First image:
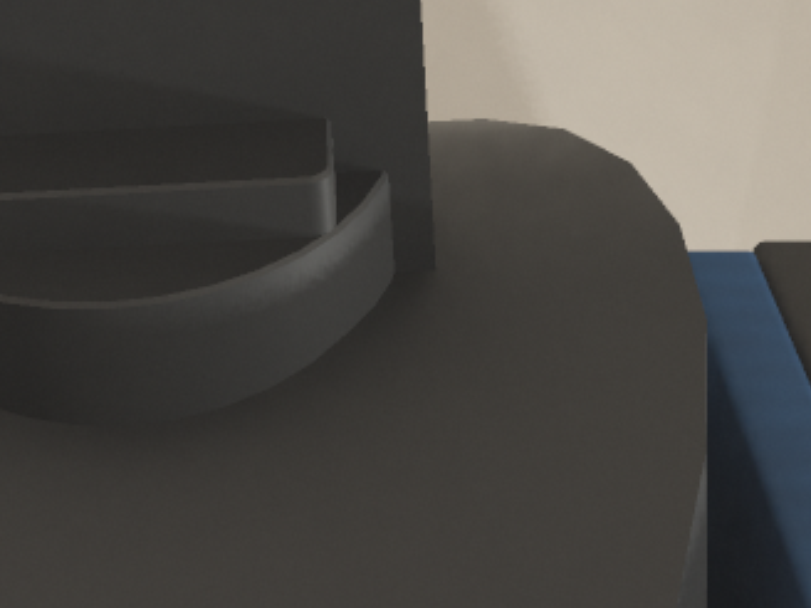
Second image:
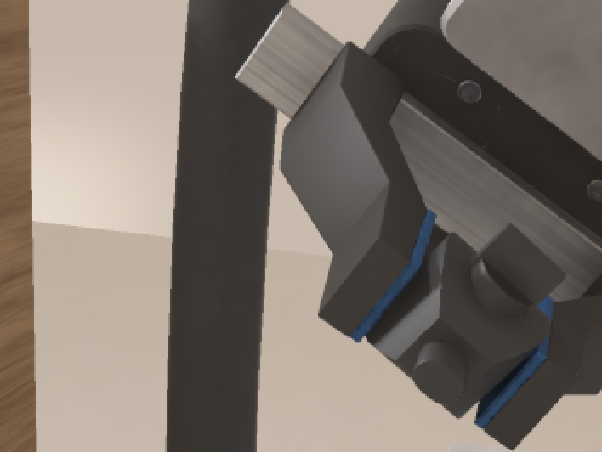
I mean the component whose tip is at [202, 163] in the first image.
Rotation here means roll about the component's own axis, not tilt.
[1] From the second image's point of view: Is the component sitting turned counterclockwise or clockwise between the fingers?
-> clockwise

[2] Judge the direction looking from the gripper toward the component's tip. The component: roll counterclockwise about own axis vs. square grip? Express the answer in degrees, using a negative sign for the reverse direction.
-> 5

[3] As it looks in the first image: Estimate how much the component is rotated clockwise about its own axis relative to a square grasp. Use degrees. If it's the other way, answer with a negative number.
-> -5

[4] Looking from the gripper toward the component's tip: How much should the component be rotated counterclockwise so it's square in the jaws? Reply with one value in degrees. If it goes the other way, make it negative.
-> -5
